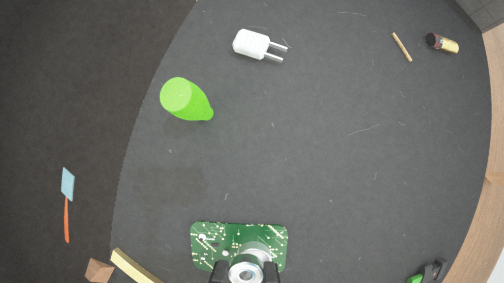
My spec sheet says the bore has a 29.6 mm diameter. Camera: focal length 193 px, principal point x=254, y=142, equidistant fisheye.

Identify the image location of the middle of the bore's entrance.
x=253, y=263

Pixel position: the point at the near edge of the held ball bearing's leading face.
x=247, y=253

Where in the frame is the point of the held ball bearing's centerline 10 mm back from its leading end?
x=245, y=273

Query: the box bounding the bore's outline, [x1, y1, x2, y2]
[237, 250, 269, 275]

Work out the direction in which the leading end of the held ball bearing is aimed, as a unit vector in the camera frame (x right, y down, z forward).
[0.01, 0.02, 1.00]

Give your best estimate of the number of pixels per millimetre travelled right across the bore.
1.1

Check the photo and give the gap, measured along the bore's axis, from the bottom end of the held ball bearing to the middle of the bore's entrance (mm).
8.3 mm

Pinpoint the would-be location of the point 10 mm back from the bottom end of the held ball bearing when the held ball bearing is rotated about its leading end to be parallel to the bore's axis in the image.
x=245, y=273

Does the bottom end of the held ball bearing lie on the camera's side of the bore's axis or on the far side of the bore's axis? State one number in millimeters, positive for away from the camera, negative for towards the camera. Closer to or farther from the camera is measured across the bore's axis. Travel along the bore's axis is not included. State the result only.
-2.3

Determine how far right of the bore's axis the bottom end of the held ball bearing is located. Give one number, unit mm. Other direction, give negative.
-5.9

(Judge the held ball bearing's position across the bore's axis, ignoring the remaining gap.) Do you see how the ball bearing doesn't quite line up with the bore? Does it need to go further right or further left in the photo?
It needs to go further right.

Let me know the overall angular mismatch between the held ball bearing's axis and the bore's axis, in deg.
1 degree
